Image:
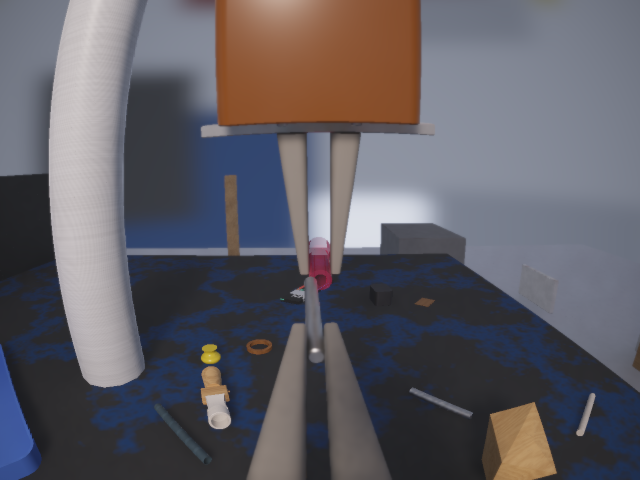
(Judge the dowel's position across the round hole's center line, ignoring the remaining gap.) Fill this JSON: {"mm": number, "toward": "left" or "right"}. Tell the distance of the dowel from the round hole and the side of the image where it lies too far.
{"mm": 5.4, "toward": "left"}
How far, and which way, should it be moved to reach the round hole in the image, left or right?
5.4 mm right
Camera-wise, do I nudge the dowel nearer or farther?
farther
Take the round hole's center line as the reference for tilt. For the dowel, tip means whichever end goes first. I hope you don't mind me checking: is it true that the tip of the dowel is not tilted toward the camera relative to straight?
Yes
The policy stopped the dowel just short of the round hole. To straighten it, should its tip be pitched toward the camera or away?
Its tip should be pitched toward the camera.
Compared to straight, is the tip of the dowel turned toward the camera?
No
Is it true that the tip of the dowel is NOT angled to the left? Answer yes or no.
no
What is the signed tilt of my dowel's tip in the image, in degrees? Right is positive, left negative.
-2°
